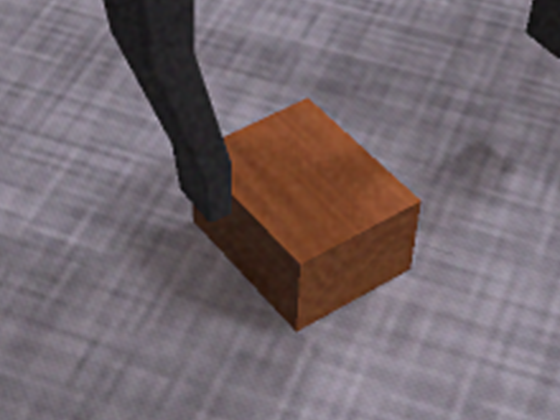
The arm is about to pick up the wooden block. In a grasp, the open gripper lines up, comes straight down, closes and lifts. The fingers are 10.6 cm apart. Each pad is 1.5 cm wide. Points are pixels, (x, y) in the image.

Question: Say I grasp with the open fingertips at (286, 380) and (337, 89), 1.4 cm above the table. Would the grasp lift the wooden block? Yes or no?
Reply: Yes
